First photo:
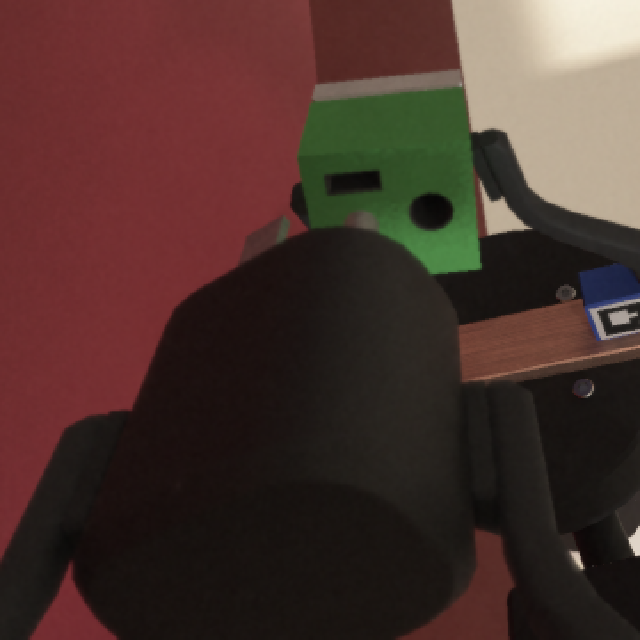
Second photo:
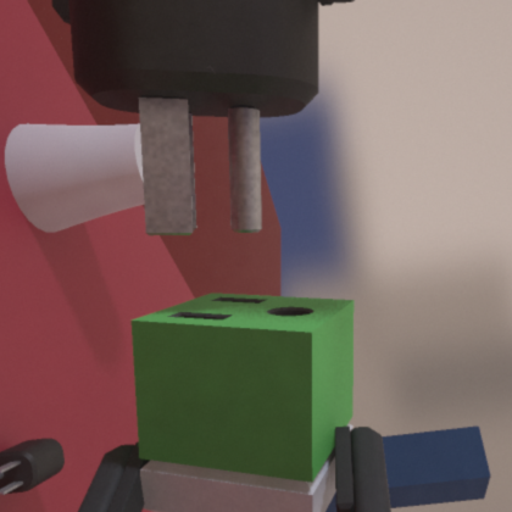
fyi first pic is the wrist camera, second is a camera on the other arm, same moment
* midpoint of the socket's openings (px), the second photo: [253, 309]
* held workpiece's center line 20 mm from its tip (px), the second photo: [203, 97]
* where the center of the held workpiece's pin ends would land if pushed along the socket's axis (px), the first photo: [333, 202]
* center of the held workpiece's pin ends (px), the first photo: [326, 243]

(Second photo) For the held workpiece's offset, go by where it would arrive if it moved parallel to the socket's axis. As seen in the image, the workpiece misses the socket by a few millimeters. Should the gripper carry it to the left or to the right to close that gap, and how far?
To the right, 6.4 mm

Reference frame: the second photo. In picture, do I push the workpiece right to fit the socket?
Yes

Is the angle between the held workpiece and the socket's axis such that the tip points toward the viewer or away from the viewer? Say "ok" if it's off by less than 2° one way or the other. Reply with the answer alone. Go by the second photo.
ok

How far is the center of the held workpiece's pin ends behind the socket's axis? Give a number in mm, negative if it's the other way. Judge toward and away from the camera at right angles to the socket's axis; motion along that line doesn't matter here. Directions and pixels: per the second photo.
6.7
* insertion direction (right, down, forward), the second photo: [0.00, 0.99, 0.17]
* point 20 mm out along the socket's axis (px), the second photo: [249, 171]
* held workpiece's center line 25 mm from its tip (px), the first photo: [306, 366]
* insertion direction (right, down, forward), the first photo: [-0.01, -0.52, 0.85]
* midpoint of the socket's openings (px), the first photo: [392, 215]
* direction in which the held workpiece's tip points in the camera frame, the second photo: [0.00, 0.99, 0.17]
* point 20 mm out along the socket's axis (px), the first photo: [390, 295]
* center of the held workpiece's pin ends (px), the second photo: [208, 232]
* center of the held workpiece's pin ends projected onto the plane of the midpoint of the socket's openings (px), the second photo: [210, 302]

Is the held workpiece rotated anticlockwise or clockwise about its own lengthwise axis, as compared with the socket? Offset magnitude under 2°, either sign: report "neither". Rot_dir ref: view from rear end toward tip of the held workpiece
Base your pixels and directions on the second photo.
anticlockwise

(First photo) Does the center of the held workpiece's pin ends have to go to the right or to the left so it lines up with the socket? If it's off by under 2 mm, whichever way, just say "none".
right

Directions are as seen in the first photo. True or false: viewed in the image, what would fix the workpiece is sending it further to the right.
True
